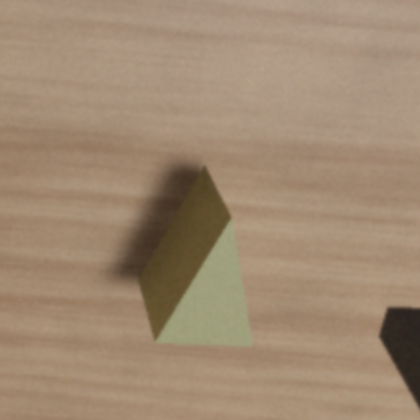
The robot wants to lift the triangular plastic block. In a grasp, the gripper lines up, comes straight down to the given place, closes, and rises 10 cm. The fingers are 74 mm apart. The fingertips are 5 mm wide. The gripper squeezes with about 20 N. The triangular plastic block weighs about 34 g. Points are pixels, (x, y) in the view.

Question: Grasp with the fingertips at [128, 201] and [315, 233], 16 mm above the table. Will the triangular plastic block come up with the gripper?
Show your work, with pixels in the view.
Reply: Way in: clear.
The fingers overlap it by 17 mm from their tips.
Width at the pads: 10 mm
Once gripped, the pads press on it about 15° from head-on.
Weight: about 34 g
Center of mass: [200, 273], 27 mm horizontally from the middle of where it's gripped
The pads can hold that.
Answer: Yes
